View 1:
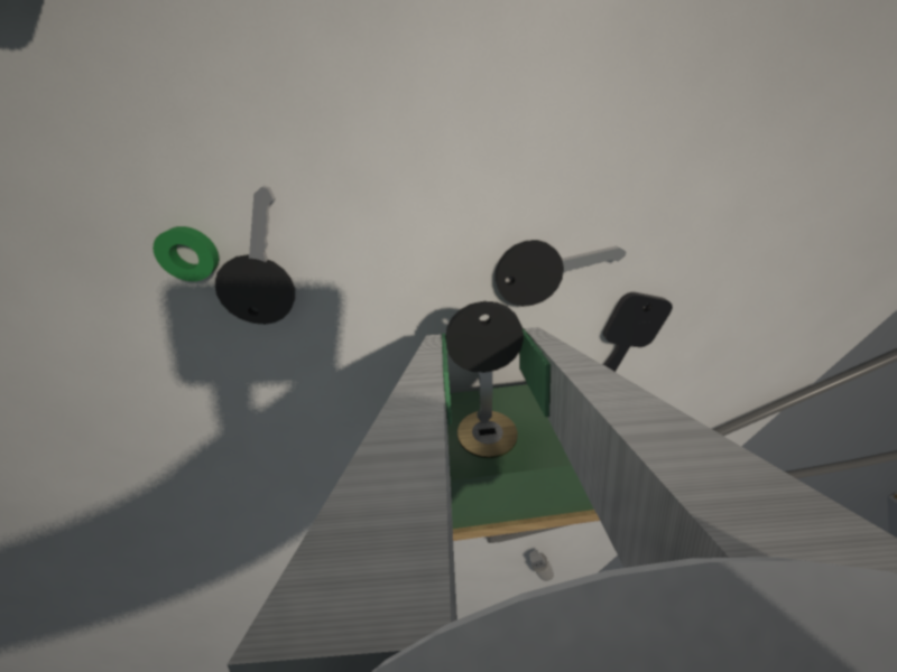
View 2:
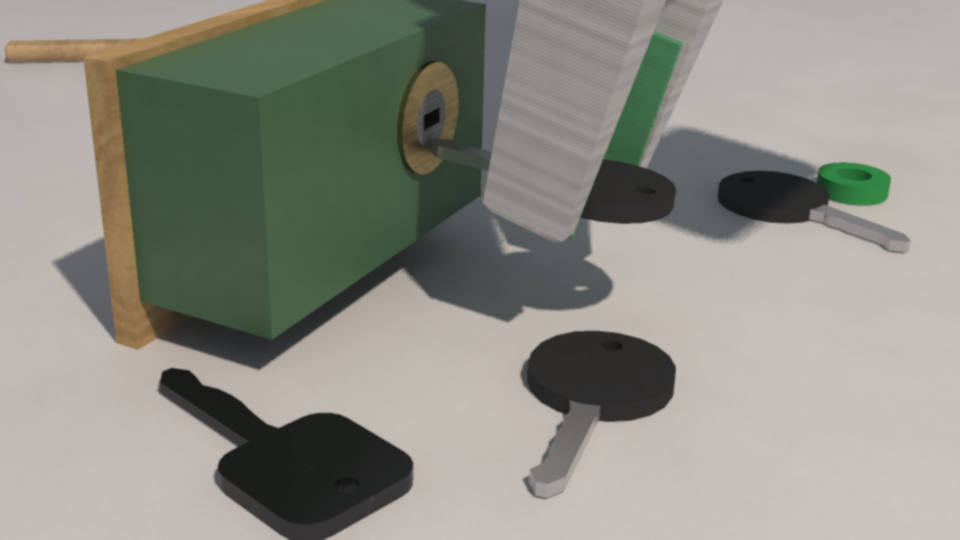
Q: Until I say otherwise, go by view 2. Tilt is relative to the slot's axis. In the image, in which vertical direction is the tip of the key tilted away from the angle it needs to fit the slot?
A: Up

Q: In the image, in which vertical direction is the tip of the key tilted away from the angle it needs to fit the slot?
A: Up

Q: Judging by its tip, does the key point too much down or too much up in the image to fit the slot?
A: up

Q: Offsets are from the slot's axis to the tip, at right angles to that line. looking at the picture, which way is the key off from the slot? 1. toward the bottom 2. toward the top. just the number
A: 1

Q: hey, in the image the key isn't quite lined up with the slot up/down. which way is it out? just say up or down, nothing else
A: down

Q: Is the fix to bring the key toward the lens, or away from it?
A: Toward the lens, 2.3 mm.

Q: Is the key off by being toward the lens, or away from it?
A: Away from the lens, 2.3 mm.

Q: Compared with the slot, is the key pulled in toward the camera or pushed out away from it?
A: Pushed out
